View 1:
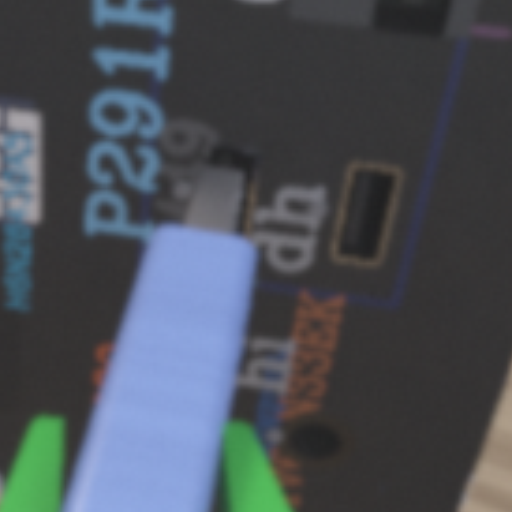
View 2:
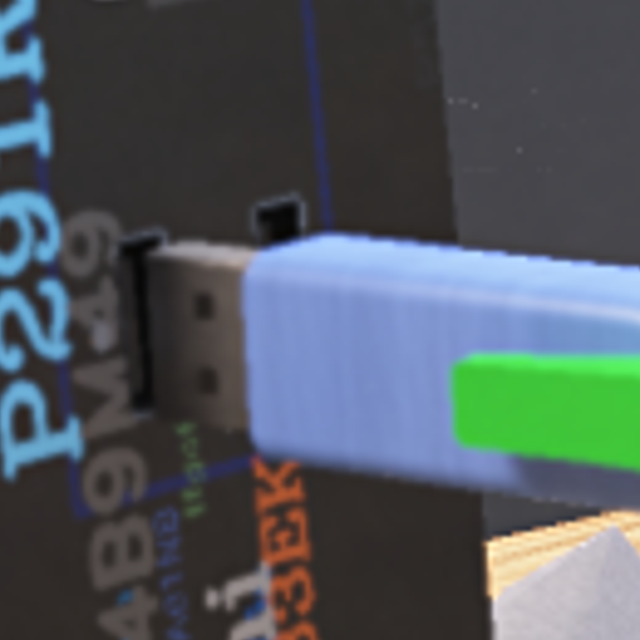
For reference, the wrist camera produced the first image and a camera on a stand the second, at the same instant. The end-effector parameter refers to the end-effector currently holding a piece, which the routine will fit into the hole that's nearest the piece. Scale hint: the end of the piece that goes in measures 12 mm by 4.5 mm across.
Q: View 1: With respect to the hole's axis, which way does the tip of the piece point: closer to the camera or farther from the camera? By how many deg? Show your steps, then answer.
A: Tip at (217, 211)
30 mm back along its center line: (165, 415)
If it were straight, that would be at (182, 404)
The difference has a component of 14.9 px farther from the camera
At about 8.09 px/mm, that's 14.9 / 8.09 = 1.8 mm
Its rear end leans asin(1.8 / 30) = 3° that way, so its tip points closer to the camera
So: 3° closer
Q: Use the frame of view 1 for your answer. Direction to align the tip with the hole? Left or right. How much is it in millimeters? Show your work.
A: Tip at (217, 211), hole at (228, 196)
Gap along the axis ≈ 3.0 mm
Pushed straight in, it lands at (220, 196)
Its miss has a component of 8.3 px left
Scale that way ≈ 9.02 px/mm
Offset = 8.3 / 9.02 = 0.9 mm
So: 0.9 mm right
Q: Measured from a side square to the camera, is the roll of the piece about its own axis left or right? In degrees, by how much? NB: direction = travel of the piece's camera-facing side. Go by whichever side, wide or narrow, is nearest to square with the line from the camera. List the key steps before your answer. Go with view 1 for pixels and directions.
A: Across its tip, its midline runs from (197, 208) to (237, 215)
Square to the camera, that would run from (197, 206) to (237, 216)
So it's rolled about 6° left
So: 6° left
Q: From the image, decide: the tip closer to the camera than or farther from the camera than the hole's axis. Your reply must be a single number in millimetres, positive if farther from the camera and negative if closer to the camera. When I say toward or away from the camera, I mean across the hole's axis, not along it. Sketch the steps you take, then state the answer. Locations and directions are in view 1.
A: View 1: tip at (217, 211), hole at (228, 196)
View 2: tip at (170, 330), hole at (147, 323)
Let g be the gap along the axis, d the offset away from view 1's camera, and s the offset to the right in view 1
s ≈ -0.9 mm
In view 1 it looks 1.9 mm out along the axis: 0.56 g + 0.83 d + 0.01 s = 1.9
In view 2 it looks 1.6 mm out along the axis: 0.74 g + 0.11 d + 0.66 s = 1.6
Solving: g = 2.9 mm, d = 0.3 mm
So: +0.3
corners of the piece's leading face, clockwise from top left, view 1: (202, 164), (244, 171), (232, 256), (192, 249)
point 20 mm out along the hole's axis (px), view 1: (209, 310)
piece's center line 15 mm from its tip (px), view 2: (326, 350)
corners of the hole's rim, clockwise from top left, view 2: (115, 243), (161, 232), (178, 402), (133, 415)
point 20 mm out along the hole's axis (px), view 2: (363, 330)
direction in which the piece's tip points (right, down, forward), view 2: [-0.72, -0.09, 0.68]
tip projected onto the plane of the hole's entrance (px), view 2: (139, 329)
